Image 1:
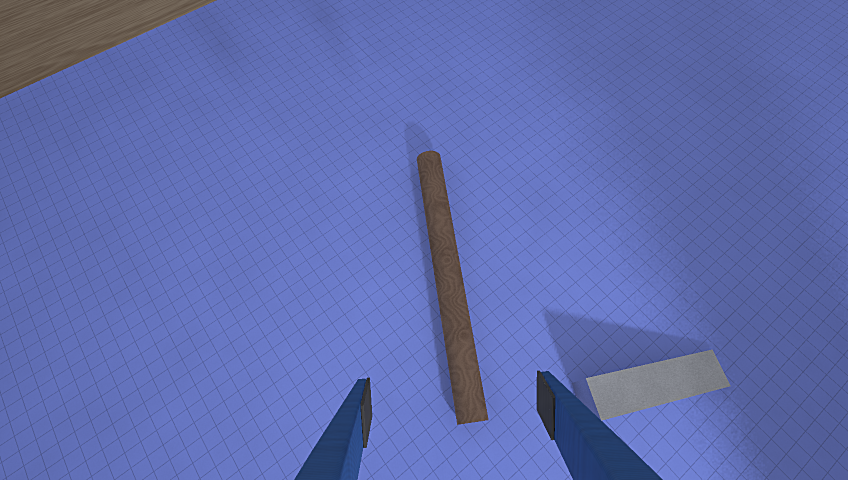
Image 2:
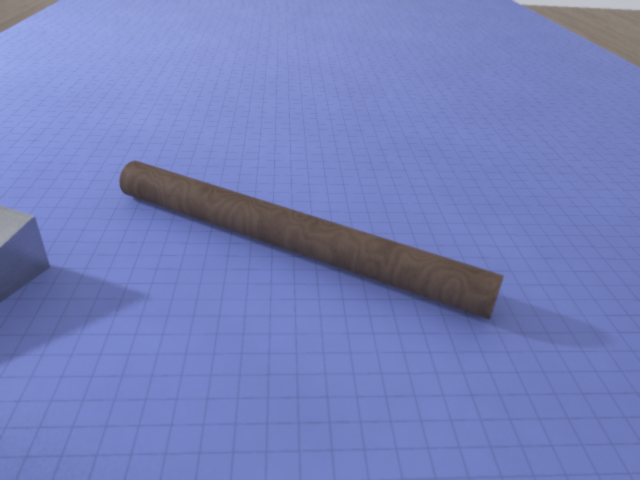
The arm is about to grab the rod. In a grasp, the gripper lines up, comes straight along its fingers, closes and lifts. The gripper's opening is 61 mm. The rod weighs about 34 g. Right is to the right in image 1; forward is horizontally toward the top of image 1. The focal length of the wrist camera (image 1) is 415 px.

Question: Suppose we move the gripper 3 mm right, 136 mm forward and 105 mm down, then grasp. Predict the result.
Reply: It's held firmly, and lifts cleanly.

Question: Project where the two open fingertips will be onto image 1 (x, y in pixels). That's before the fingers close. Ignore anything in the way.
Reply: (403, 209) and (486, 206)

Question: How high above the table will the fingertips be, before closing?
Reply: 14 mm
